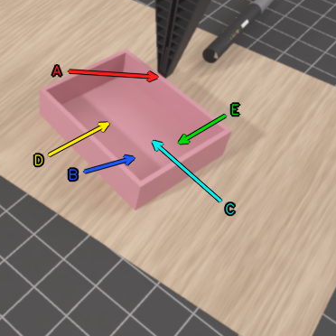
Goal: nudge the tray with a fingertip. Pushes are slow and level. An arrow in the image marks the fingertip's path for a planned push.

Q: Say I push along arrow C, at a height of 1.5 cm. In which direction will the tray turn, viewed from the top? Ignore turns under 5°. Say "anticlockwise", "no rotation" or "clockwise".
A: no rotation
